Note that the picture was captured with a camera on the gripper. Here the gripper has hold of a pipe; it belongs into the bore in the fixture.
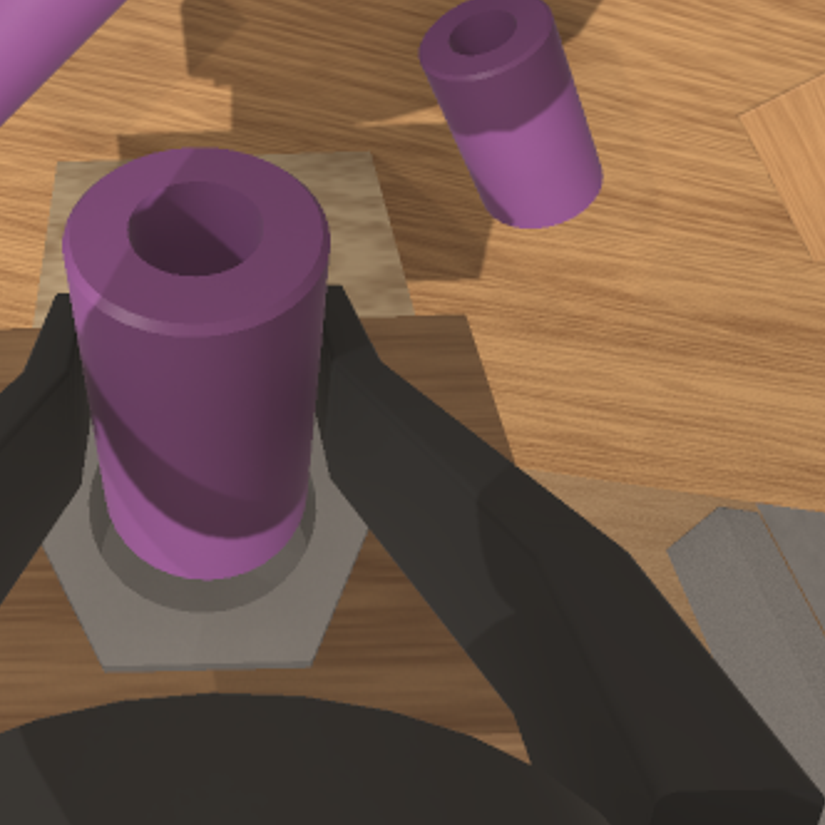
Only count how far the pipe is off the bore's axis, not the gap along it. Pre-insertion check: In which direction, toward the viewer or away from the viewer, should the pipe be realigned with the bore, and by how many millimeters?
Toward the viewer, 2 mm
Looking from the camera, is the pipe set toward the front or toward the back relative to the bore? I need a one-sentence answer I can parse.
It is set toward the back.
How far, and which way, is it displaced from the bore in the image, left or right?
1 mm right
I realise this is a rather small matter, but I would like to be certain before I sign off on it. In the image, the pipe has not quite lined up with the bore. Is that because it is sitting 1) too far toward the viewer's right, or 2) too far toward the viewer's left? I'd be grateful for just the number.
1
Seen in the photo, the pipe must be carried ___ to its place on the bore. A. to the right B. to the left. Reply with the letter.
B
